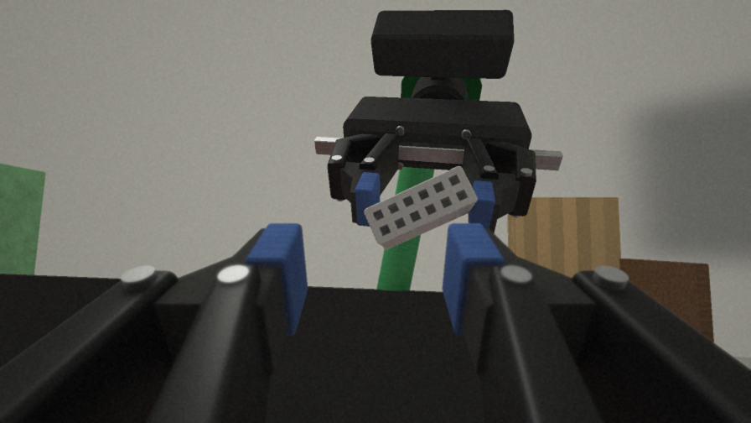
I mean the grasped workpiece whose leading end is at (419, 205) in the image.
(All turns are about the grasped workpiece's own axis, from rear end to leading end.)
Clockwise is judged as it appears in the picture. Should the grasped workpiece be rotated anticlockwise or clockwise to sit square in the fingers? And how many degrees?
clockwise, 30 degrees

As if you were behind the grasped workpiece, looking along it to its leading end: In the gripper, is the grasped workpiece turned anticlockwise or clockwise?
clockwise

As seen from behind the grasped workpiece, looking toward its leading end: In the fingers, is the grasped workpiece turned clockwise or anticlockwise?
clockwise
